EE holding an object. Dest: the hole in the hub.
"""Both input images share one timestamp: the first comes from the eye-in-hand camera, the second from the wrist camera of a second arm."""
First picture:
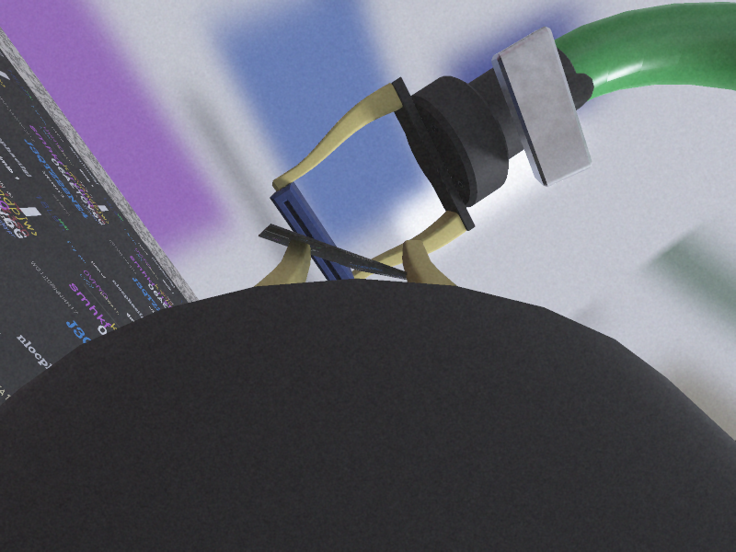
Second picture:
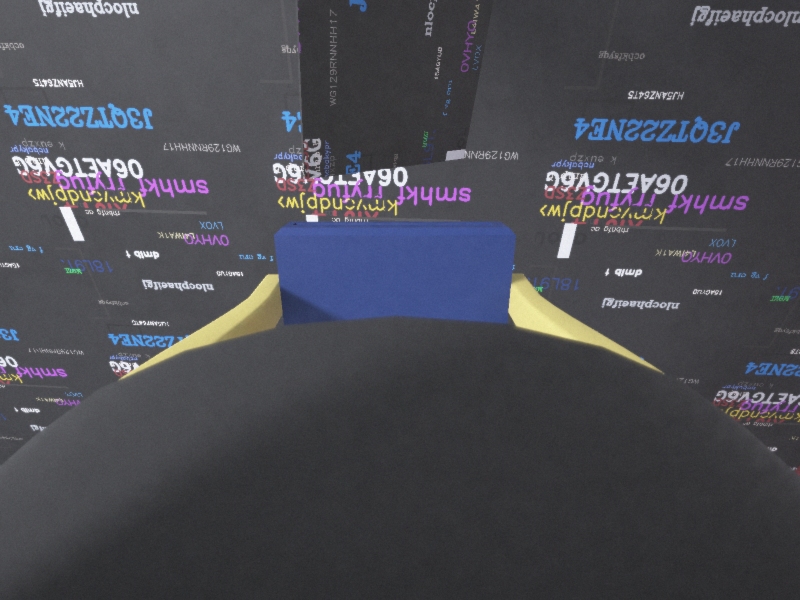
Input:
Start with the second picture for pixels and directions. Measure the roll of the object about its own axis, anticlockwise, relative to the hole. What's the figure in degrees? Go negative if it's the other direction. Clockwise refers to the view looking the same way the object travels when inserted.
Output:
37
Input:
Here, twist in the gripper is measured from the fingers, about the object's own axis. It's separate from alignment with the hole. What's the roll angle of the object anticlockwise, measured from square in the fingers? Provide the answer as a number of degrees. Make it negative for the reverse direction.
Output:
-19
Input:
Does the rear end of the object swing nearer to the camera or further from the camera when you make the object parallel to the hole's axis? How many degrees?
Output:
15 degrees further
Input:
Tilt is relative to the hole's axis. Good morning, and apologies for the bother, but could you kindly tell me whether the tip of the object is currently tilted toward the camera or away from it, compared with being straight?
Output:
Away
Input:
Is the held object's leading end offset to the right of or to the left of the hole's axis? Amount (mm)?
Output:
0 mm
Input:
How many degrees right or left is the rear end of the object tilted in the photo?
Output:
6° right.
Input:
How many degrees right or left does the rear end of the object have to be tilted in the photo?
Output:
6° left.
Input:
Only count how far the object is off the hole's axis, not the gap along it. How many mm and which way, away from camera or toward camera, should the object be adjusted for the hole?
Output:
3 mm toward the camera.
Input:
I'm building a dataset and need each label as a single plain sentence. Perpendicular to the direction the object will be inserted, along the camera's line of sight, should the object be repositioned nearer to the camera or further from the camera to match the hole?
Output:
It should be repositioned nearer to the camera.
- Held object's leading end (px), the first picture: (310, 253)
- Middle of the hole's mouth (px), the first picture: (314, 244)
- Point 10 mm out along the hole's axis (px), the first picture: (315, 248)
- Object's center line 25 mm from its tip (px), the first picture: (320, 254)
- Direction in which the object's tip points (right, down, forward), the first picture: [-0.33, -0.06, 0.94]
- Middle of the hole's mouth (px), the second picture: (393, 223)
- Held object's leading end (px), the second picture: (393, 167)
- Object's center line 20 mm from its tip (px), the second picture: (400, 88)
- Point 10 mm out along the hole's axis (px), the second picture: (393, 187)
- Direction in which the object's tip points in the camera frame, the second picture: [-0.11, 0.81, 0.58]
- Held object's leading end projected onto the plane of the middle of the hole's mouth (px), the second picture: (393, 222)
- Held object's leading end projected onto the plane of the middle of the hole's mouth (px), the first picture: (310, 247)
